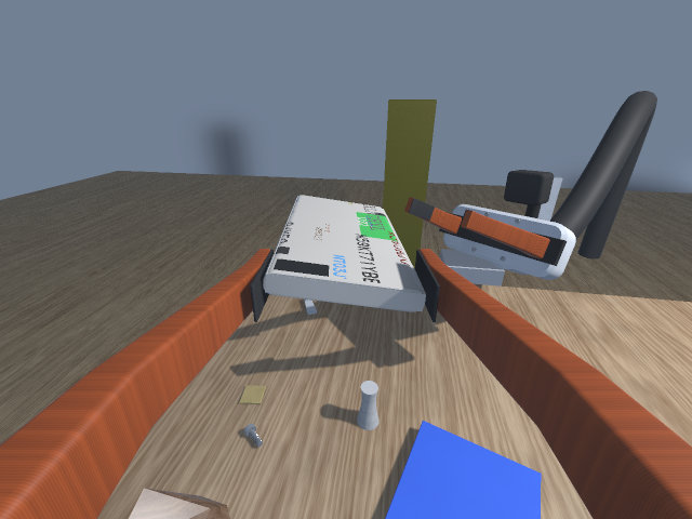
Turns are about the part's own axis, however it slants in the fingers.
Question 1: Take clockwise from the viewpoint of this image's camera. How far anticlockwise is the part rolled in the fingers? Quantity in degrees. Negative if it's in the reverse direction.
-9
